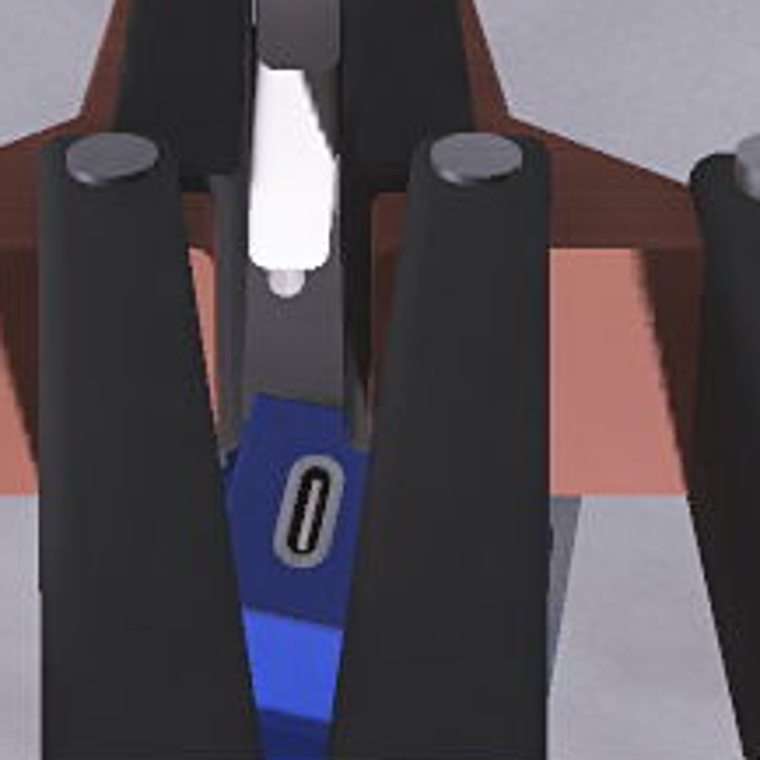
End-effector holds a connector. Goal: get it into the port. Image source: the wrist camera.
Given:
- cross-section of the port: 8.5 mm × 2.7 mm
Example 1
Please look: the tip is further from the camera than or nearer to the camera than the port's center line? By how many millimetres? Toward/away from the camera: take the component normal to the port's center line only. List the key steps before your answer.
Tip at [286, 244], port at [309, 510]
Gap along the axis ≈ 60.0 mm
Pushed straight in, it lands at [293, 583]
Its miss has a component of 72.8 px nearer to the camera
Scale that way ≈ 10.84 px/mm
Offset = 72.8 / 10.84 = 6.7 mm
=> Nearer, 6.7 mm
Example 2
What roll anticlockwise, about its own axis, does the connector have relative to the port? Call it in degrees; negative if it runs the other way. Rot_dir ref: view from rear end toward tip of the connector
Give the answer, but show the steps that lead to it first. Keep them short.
Across its tip, its midline runs from [268, 243] to [304, 244]
Matched to the port, that would run from [268, 240] to [303, 247]
So it's rolled about 13° anticlockwise
=> 13
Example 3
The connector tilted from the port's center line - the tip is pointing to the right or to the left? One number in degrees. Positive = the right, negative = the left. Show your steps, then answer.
Tip at [286, 244]
20 mm back along its center line: [293, 91]
If it were straight, that would be at [282, 88]
The difference has a component of 10.8 px to the right
At about 15.66 px/mm, that's 10.8 / 15.66 = 0.7 mm
Its rear end leans asin(0.7 / 20) = 2° that way, so its tip points to the left
=> -2
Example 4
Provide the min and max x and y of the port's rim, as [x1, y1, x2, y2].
[287, 466, 331, 555]
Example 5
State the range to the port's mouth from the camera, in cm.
24.2 cm
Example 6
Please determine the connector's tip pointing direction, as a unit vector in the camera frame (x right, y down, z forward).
[-0.03, 0.62, 0.78]
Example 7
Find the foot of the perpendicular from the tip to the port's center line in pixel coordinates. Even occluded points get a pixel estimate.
[305, 160]
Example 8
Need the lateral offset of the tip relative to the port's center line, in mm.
6.9 mm
